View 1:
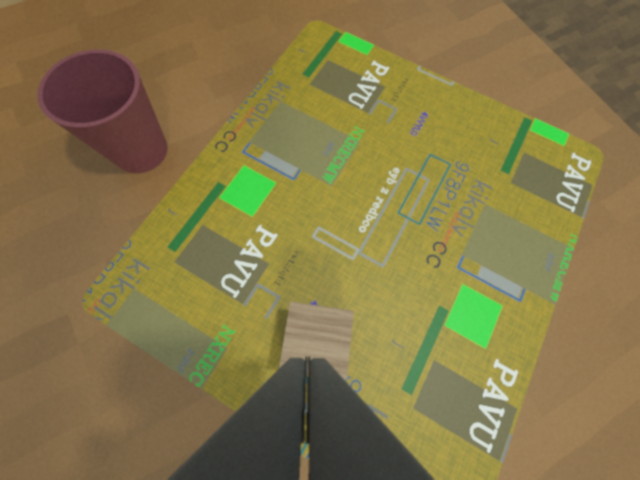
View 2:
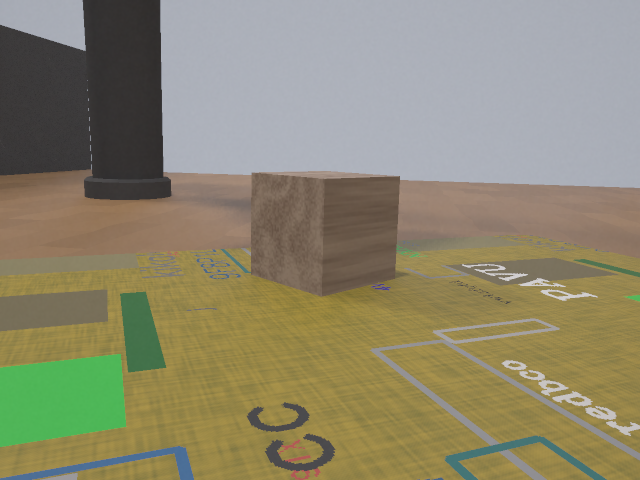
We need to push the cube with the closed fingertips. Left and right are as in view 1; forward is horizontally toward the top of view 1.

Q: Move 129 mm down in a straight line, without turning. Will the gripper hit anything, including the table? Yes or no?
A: Yes
